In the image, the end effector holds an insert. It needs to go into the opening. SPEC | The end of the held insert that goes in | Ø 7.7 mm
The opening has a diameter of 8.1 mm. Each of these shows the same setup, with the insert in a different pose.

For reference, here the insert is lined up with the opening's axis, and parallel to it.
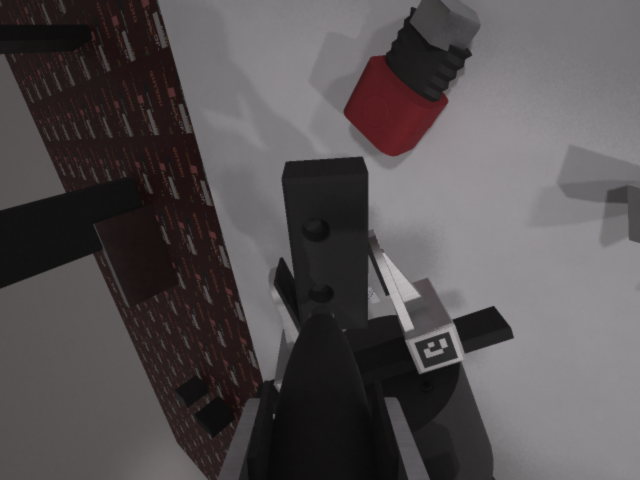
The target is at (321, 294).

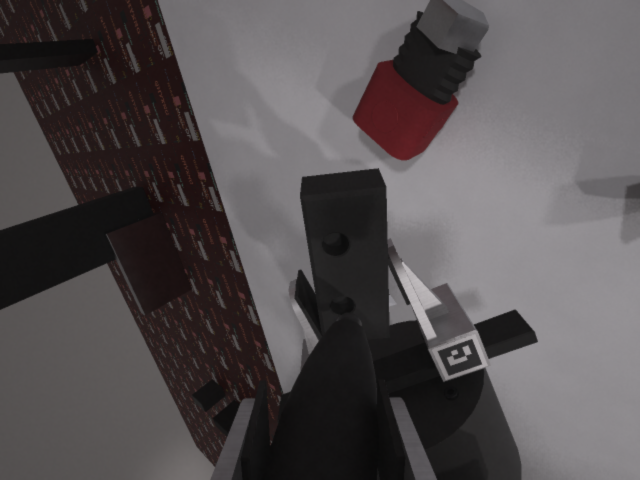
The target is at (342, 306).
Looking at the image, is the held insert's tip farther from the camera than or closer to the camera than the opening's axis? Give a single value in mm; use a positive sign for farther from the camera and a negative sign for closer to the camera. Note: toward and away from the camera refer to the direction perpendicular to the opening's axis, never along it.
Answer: -1.5

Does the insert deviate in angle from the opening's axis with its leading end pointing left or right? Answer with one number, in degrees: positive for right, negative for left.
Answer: 11

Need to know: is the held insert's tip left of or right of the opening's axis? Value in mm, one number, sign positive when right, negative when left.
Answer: 1.9
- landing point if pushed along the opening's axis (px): (347, 302)

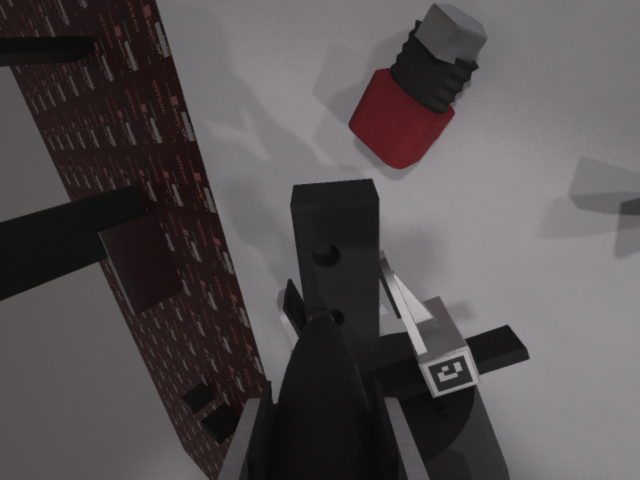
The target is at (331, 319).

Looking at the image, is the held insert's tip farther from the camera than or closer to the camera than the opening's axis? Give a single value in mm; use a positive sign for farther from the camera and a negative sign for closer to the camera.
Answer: -3.5

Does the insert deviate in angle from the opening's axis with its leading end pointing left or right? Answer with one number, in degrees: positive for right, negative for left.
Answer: 0

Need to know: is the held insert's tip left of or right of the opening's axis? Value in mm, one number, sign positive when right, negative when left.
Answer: -3.2
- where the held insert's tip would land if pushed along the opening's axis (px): (321, 311)

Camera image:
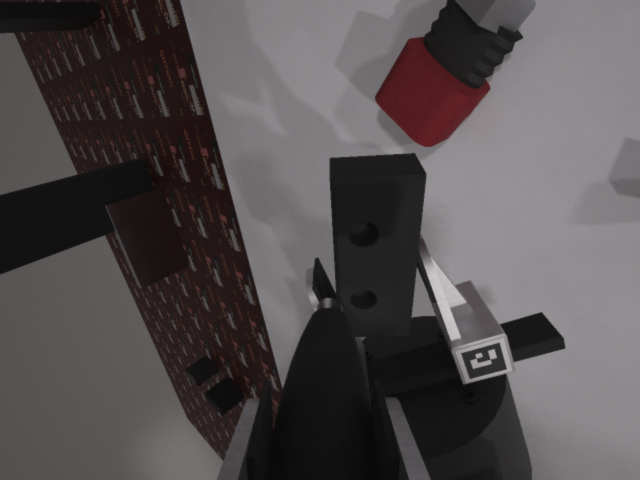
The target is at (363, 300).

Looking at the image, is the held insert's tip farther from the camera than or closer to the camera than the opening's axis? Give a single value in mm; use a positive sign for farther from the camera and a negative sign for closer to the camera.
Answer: -1.3

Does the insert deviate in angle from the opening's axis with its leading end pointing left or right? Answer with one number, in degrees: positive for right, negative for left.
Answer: 2

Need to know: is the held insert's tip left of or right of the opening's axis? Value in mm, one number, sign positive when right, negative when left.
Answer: -10.3
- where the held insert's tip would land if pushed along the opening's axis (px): (329, 299)

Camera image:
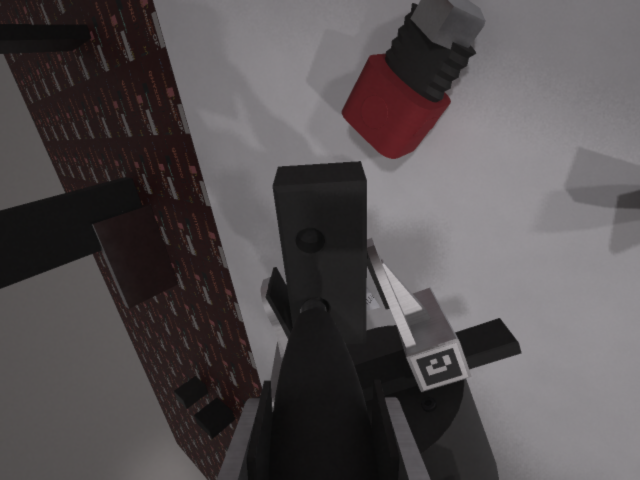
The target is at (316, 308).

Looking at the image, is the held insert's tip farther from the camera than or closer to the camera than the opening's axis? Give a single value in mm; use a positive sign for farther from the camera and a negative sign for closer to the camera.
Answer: -1.8

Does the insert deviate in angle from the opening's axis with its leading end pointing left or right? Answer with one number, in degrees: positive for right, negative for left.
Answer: -3

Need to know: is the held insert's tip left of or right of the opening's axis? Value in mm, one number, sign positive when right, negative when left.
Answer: -1.0
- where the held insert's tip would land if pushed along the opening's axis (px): (313, 303)

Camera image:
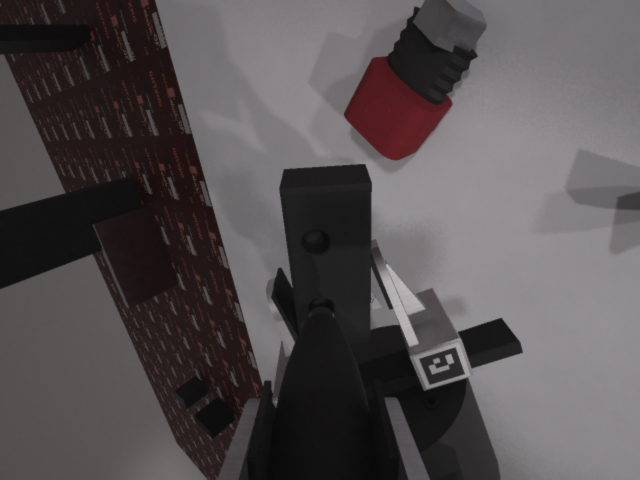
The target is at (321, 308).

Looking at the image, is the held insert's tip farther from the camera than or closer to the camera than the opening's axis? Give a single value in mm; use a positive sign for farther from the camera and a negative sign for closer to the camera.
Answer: -0.1

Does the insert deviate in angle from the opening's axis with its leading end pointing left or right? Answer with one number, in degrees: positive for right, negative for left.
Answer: 0

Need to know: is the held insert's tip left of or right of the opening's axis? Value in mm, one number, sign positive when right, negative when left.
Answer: 0.0
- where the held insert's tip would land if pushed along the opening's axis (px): (321, 308)

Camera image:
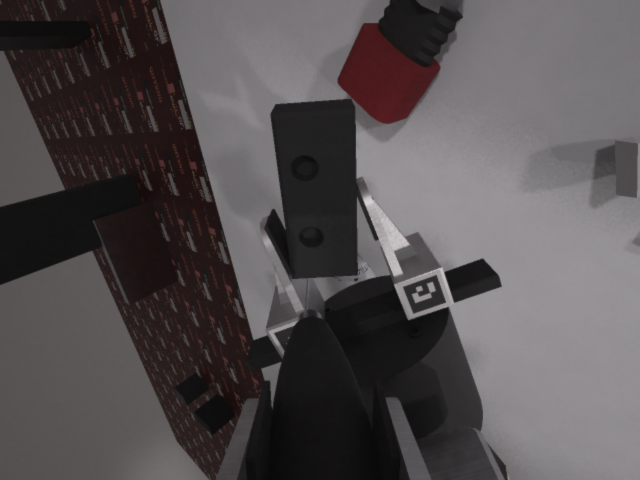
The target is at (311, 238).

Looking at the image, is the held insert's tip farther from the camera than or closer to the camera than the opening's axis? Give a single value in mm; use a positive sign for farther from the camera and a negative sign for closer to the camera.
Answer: 16.0

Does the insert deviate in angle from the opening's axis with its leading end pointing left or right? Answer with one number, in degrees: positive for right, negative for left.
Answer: -5
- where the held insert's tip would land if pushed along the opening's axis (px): (311, 276)

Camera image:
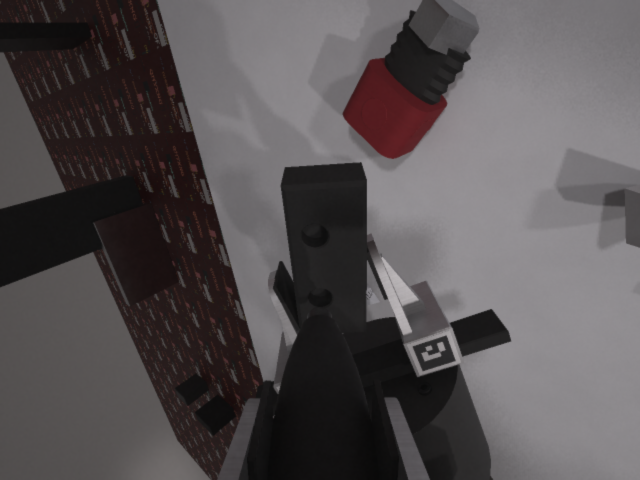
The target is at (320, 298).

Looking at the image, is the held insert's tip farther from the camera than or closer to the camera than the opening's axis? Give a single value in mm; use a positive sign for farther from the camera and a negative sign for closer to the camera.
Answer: -1.6

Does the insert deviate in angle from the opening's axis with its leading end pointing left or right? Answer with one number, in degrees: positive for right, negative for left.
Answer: -1

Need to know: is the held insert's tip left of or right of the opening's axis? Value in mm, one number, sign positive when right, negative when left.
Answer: -0.3
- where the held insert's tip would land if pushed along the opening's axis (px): (319, 294)
